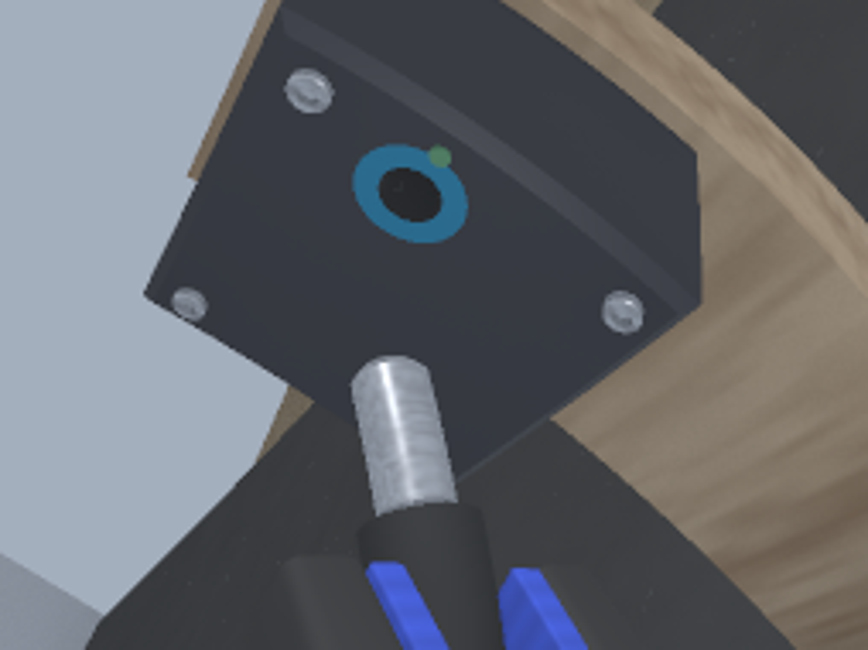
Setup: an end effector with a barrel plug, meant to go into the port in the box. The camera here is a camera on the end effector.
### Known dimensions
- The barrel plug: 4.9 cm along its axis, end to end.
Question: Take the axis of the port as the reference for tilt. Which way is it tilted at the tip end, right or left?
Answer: left
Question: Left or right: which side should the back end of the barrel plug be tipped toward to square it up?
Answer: Left
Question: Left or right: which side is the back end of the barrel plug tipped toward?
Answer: Right
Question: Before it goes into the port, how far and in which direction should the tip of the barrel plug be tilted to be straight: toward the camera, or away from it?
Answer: 10° away from the camera
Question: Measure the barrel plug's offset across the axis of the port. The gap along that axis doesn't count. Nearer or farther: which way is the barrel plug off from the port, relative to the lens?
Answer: Nearer
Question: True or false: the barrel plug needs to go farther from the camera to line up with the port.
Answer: True
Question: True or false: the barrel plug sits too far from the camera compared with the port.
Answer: False
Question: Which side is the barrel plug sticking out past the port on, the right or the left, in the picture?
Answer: right
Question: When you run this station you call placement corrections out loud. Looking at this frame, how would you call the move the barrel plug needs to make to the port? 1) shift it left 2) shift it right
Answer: 1
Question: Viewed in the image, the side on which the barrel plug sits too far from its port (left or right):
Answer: Right
